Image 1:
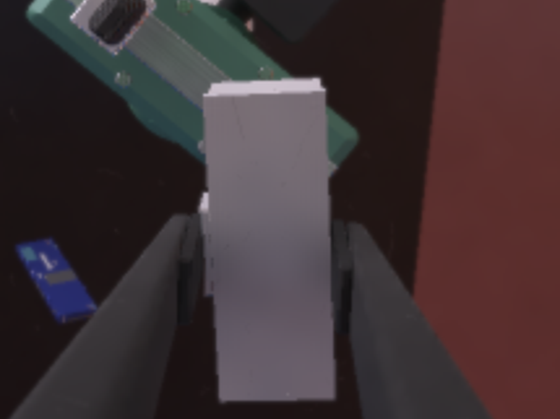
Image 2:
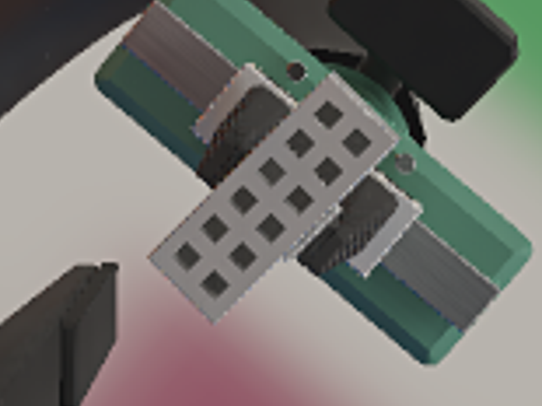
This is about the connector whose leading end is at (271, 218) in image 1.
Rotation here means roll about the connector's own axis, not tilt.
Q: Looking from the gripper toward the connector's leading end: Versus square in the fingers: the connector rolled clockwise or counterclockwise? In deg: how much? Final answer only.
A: Counterclockwise, 5°
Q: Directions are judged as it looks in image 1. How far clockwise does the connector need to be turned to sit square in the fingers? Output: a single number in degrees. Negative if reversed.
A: 5
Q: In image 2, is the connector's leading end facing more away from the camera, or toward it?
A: Toward
